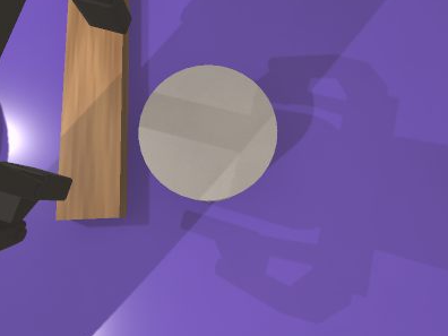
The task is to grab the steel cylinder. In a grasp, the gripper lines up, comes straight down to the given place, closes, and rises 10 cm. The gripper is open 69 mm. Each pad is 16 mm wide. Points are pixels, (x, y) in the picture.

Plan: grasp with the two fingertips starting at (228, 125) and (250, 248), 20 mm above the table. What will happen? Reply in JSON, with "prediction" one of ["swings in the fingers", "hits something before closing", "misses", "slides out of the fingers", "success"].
{"prediction": "hits something before closing"}
